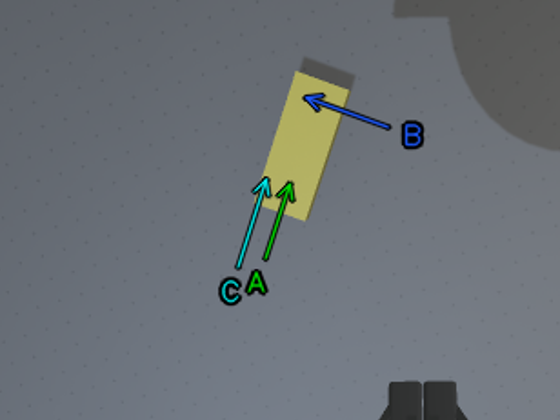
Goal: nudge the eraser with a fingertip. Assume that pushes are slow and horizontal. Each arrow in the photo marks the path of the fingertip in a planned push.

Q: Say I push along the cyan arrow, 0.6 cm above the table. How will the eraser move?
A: It slides, and turns clockwise by about 10° (seen from above).
